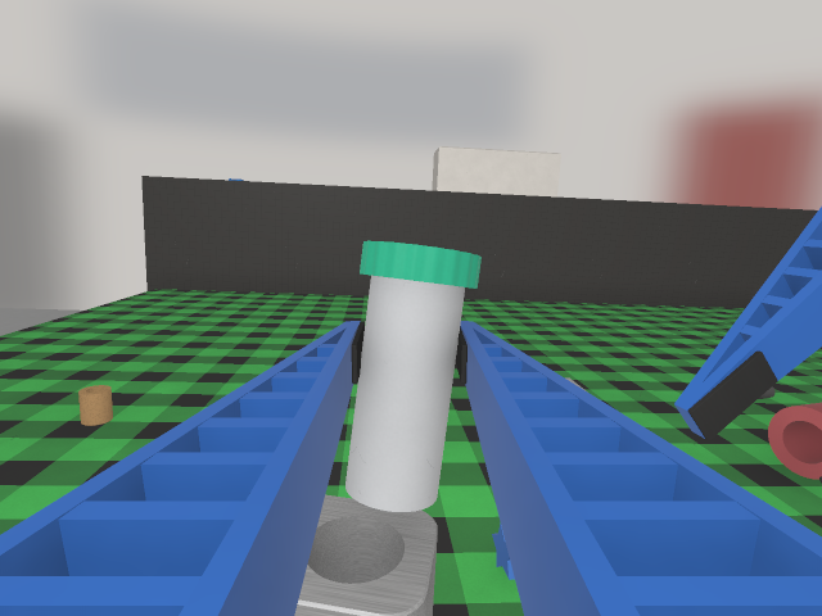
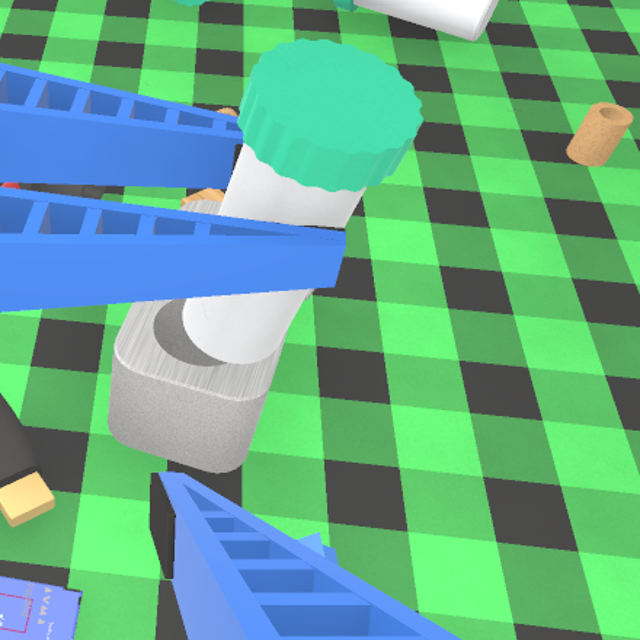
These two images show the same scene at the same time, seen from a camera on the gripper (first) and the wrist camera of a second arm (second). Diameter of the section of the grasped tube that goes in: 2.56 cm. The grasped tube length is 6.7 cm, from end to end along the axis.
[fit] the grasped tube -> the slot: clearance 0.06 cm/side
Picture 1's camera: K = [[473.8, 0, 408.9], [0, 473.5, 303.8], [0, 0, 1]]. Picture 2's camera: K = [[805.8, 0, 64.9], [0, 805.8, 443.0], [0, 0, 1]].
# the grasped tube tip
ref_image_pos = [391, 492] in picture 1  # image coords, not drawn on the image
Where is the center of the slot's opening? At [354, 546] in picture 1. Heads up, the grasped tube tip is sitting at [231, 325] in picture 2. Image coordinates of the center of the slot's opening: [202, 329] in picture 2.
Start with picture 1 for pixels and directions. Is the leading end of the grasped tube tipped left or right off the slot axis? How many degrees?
left, 5 deg
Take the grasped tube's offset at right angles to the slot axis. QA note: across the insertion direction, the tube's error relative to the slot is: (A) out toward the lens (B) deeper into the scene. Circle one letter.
B
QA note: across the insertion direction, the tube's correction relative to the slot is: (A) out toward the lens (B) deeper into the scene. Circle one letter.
A
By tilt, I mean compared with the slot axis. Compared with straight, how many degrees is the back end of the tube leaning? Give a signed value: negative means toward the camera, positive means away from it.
+7°
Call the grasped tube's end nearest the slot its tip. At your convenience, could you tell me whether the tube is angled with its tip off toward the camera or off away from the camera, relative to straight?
Toward
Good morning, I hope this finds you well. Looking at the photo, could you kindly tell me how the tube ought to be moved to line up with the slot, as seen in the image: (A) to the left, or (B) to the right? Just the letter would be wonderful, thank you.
A
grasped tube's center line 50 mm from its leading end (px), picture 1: [414, 313]
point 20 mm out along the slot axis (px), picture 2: [213, 274]
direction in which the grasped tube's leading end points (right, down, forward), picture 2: [-0.11, 0.50, 0.86]
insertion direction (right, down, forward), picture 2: [-0.01, 0.59, 0.81]
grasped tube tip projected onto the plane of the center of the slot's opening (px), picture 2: [223, 357]
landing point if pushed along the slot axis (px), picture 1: [389, 531]
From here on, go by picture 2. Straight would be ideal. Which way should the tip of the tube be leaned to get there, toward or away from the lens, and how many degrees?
Toward the lens, 4°
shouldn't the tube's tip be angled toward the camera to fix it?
yes
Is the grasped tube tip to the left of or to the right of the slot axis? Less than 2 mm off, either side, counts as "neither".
right
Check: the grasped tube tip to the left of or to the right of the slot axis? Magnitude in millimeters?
right, 7.1 mm
